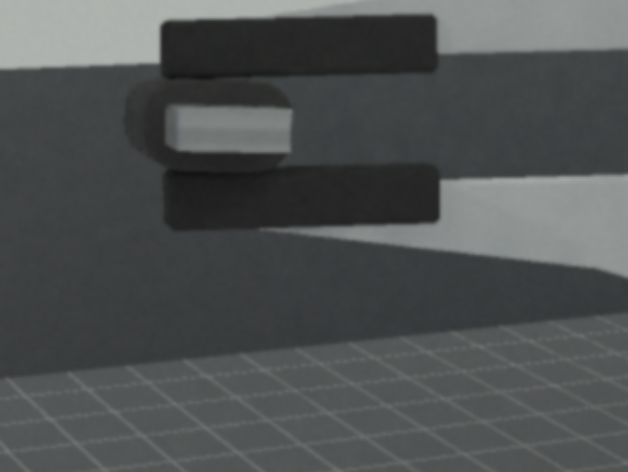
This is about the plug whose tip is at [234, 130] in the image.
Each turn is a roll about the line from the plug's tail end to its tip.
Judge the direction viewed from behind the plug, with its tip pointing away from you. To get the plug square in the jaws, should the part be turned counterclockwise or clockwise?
Clockwise

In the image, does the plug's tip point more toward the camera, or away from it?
Toward

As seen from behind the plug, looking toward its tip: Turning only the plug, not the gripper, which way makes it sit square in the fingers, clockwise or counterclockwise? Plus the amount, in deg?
Clockwise, 3 degrees

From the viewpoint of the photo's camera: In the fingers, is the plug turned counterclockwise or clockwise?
Clockwise

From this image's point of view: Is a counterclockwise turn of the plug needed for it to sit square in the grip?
Yes
